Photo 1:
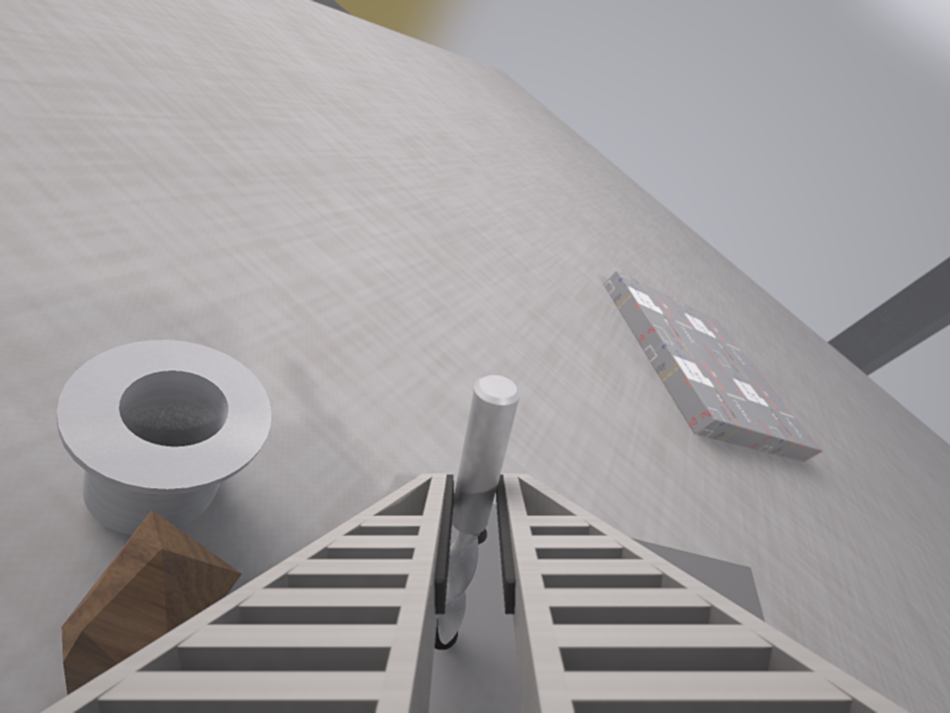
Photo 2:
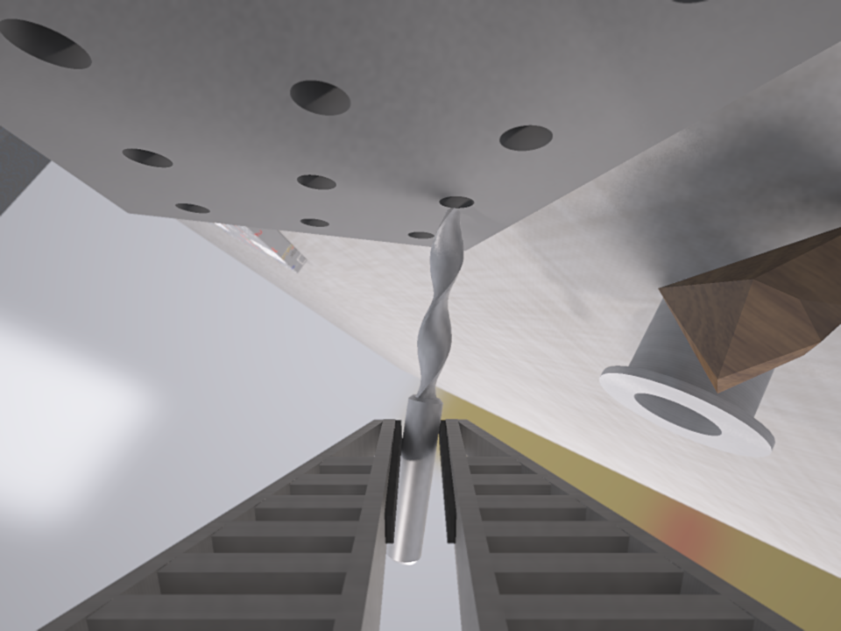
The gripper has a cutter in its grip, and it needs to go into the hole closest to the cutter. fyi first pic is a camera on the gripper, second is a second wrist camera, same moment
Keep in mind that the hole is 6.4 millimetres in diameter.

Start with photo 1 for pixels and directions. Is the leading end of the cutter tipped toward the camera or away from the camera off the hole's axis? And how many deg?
Away, 1 deg
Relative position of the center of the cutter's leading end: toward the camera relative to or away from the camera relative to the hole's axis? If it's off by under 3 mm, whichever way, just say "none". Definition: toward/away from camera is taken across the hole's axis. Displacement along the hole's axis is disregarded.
none
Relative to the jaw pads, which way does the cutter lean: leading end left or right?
Left
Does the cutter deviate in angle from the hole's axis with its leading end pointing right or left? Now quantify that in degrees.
Left, 6 deg
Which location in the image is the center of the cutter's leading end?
(445, 627)
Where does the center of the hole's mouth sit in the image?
(442, 633)
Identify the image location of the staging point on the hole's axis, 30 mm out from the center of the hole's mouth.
(444, 537)
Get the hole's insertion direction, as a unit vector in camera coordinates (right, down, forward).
[-0.05, 0.85, 0.53]
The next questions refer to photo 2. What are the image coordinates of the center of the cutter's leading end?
(453, 214)
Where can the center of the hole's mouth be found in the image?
(456, 202)
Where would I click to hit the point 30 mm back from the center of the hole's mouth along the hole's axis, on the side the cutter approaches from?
(449, 369)
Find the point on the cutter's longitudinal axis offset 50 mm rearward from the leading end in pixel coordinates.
(411, 496)
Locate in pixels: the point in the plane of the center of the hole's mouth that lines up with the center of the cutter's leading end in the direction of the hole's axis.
(453, 202)
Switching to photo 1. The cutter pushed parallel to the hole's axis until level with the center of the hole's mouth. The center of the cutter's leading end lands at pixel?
(445, 633)
